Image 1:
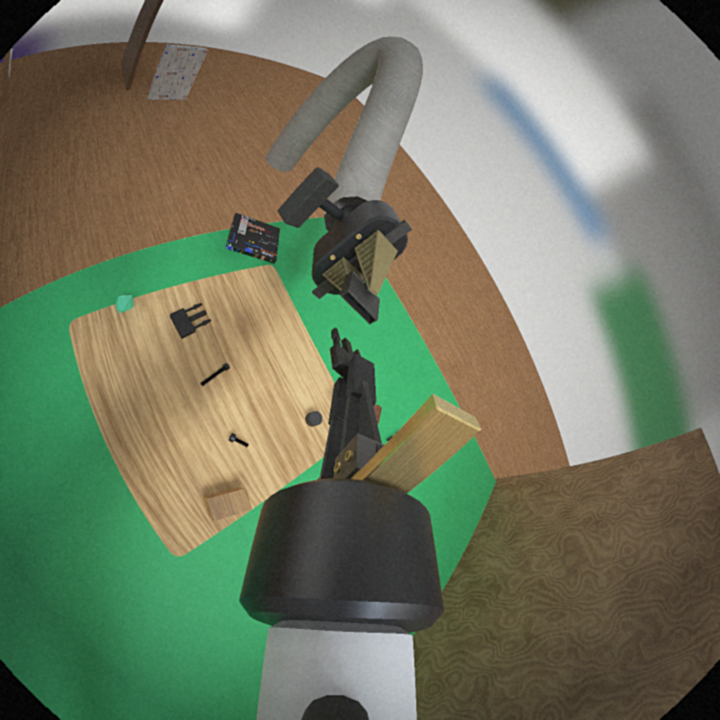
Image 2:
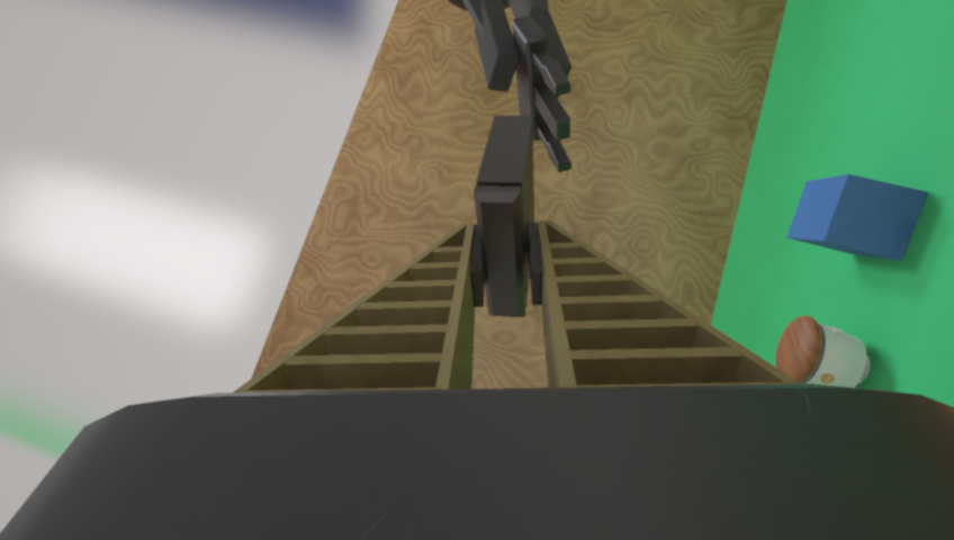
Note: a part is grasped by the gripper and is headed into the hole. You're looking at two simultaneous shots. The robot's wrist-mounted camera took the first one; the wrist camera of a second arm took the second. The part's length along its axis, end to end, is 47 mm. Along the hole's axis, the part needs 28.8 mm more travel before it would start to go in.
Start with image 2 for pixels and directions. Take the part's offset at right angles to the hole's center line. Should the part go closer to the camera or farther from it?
Closer
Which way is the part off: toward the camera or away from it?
Away from the camera, 1.0 mm.
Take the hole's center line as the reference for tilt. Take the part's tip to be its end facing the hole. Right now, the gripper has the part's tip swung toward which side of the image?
Right
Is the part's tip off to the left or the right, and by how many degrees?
The right, 19.2°
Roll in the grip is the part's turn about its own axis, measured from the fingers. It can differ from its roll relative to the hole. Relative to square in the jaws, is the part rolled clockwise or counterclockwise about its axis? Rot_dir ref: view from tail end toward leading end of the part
clockwise
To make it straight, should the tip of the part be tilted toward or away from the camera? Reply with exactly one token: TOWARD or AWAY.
AWAY
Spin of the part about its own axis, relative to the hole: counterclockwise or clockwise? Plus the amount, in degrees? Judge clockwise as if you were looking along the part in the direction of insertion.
2.6° clockwise
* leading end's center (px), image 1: (345, 341)
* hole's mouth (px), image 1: (359, 308)
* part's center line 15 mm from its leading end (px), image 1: (348, 352)
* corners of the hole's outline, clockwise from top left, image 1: (342, 296), (348, 292), (375, 320), (369, 323)
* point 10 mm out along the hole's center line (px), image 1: (357, 316)
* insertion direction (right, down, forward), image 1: [0.11, -0.74, 0.66]
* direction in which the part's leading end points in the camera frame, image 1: [-0.16, -0.58, 0.80]
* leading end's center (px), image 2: (563, 130)
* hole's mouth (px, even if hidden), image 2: (516, 180)
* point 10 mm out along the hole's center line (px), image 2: (520, 158)
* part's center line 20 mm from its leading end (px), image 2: (545, 100)
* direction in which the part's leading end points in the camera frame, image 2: [0.18, 0.68, -0.71]
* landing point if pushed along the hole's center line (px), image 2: (559, 188)
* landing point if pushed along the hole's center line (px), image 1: (350, 316)
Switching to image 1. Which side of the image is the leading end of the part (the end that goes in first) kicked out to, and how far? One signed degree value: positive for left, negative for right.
12.8°
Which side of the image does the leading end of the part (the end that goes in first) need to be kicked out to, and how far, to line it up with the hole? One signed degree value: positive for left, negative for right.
-12.8°
